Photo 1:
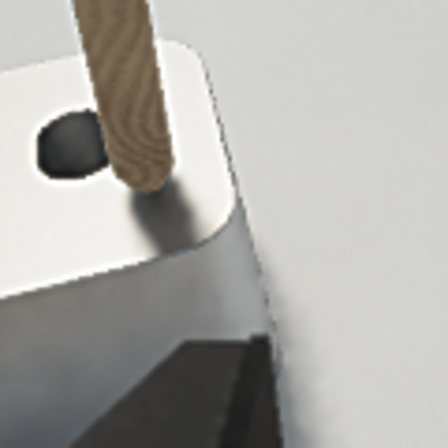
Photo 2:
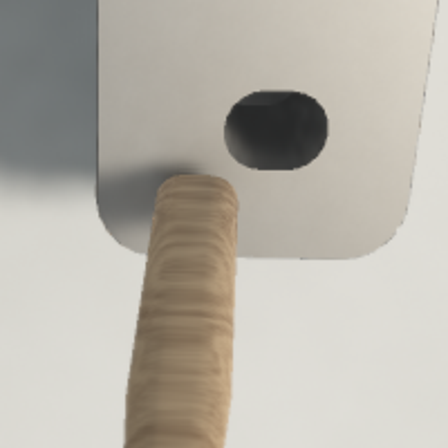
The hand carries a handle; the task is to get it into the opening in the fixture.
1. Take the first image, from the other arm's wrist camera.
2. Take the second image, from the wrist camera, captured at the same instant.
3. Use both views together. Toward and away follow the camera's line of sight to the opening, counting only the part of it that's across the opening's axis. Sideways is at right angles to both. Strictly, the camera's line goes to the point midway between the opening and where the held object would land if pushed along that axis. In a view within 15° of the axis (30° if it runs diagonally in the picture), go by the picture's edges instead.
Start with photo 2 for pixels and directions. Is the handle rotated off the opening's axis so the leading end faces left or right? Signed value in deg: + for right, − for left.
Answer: 6
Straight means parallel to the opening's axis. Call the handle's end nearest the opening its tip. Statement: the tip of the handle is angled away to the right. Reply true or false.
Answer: true
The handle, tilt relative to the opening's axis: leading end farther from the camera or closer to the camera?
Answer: Closer
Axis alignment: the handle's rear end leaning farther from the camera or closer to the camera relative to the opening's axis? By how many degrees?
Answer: 4° farther
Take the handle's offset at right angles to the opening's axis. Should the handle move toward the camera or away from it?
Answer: toward
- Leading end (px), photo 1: [144, 173]
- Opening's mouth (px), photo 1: [77, 144]
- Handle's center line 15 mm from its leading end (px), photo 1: [128, 93]
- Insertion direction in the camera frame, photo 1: [0.05, 0.69, 0.72]
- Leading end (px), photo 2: [198, 190]
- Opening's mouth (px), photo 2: [276, 131]
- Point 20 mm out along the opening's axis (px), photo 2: [290, 175]
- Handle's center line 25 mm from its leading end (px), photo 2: [190, 270]
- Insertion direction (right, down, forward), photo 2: [0.00, -0.54, 0.84]
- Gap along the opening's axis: 1 mm
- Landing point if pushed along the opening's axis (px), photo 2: [197, 187]
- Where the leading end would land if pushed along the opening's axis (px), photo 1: [147, 180]
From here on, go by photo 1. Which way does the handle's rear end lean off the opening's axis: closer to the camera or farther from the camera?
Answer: Closer
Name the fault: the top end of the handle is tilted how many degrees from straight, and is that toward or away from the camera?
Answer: 5 degrees toward the camera
